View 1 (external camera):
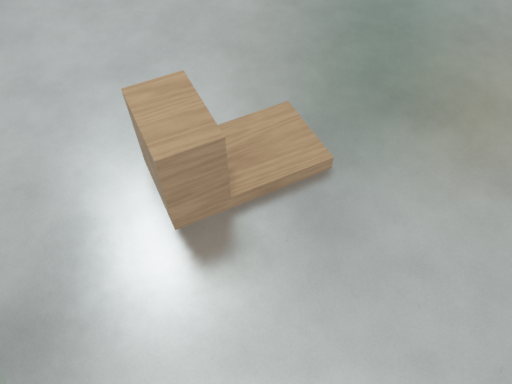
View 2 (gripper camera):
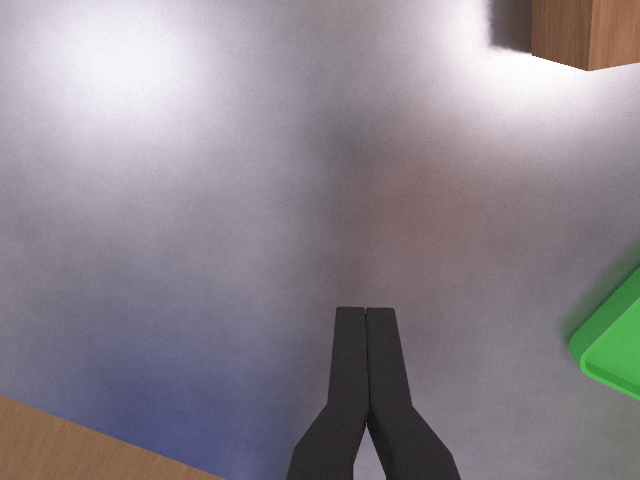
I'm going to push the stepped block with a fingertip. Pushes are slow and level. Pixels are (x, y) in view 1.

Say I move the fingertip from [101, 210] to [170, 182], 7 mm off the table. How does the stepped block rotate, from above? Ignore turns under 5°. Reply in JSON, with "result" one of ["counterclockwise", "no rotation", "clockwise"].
{"result": "no rotation"}
